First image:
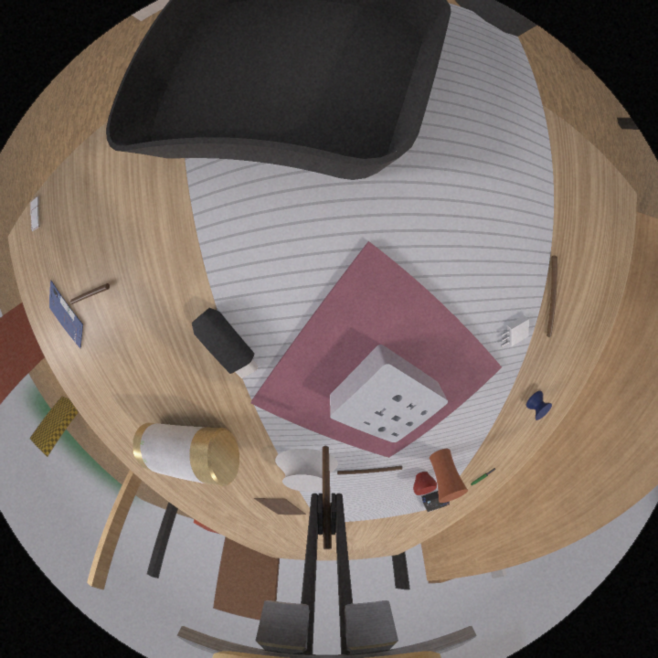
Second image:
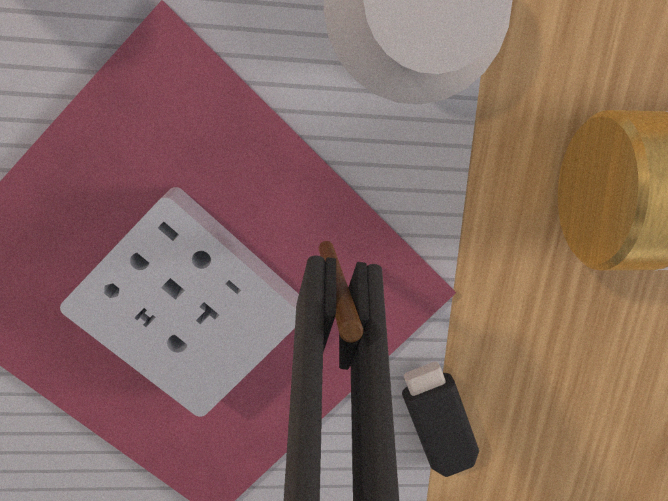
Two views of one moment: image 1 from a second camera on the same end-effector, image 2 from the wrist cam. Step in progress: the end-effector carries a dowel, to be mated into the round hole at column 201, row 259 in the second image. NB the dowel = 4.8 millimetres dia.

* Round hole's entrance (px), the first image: [382, 429]
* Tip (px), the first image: [325, 446]
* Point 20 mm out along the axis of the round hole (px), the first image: [386, 453]
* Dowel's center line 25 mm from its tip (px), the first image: [326, 479]
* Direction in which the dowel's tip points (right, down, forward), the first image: [-0.02, -0.52, 0.85]
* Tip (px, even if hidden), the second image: [326, 247]
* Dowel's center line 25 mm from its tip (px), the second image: [332, 268]
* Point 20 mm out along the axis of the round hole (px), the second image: [192, 279]
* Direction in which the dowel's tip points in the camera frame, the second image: [-0.09, -0.24, 0.97]
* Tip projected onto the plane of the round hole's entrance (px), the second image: [324, 243]
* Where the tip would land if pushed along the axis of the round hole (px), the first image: [325, 440]

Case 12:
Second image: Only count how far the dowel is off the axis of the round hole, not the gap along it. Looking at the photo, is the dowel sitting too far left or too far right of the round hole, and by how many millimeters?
Too far right, 39.4 mm

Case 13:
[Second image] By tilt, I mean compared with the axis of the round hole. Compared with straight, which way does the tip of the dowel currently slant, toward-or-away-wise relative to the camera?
Away from the camera

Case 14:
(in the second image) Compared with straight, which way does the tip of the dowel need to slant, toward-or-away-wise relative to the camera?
Toward the camera

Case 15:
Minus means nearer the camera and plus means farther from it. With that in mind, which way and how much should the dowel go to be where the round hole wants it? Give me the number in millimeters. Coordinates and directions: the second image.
+8.9 mm

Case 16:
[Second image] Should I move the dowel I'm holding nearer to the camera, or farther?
I should move it farther.
